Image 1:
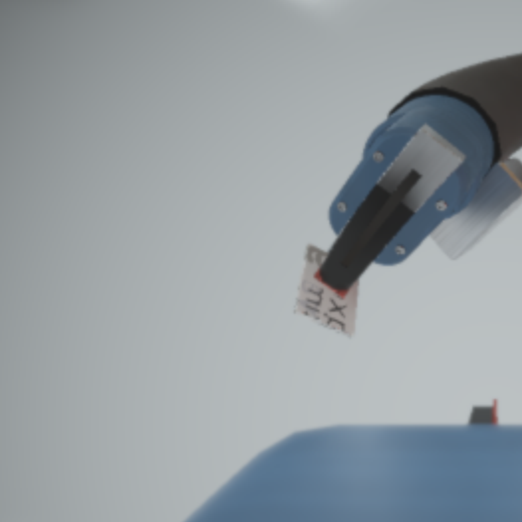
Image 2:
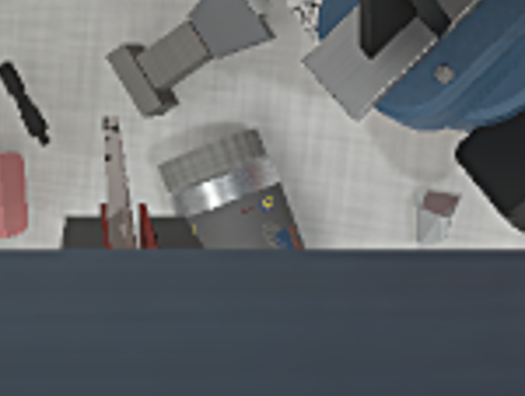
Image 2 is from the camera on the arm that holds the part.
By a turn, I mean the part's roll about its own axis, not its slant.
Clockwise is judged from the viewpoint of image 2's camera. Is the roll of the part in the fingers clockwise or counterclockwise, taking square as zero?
counterclockwise
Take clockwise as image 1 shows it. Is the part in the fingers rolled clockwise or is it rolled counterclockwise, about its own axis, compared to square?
clockwise
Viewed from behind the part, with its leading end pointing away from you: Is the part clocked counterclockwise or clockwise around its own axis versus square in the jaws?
counterclockwise
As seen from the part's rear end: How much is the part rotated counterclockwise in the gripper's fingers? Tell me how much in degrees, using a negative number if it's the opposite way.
+9
